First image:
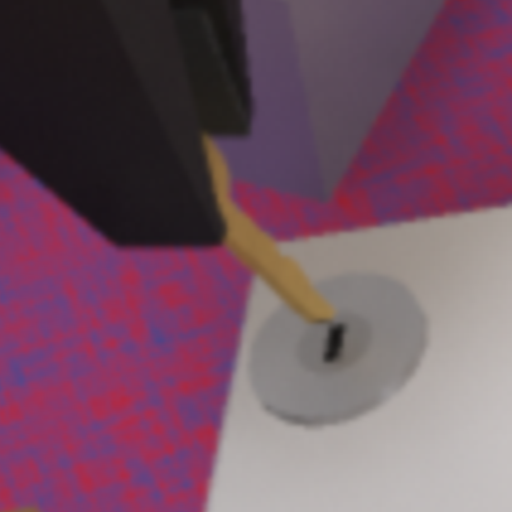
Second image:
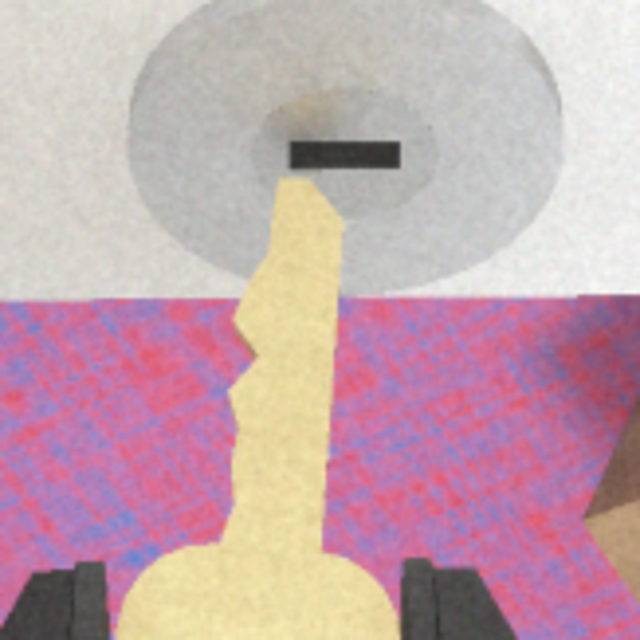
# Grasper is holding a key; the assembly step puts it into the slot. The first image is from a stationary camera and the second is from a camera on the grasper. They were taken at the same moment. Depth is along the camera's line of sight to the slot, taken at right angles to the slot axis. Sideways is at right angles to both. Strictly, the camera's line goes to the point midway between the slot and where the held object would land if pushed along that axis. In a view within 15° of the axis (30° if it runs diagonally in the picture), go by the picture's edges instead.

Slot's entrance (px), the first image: [334, 343]
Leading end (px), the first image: [328, 317]
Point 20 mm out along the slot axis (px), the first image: [283, 259]
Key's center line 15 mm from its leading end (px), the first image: [266, 257]
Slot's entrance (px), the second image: [345, 155]
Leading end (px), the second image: [294, 185]
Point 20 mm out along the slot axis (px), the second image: [345, 380]
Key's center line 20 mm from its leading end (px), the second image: [273, 460]
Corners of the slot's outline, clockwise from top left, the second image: [288, 141], [401, 140], [401, 168], [289, 169]
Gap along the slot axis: 2.4 mm
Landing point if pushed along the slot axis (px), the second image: [294, 159]
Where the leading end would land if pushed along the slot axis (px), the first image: [334, 327]
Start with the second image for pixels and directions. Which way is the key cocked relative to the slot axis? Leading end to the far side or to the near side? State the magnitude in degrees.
Near side, 18°
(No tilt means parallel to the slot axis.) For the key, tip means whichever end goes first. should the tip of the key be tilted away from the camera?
yes
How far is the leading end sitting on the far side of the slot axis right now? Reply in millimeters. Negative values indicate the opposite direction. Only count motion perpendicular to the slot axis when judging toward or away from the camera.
+0.5
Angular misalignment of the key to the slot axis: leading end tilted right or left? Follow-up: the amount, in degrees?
Right, 4°
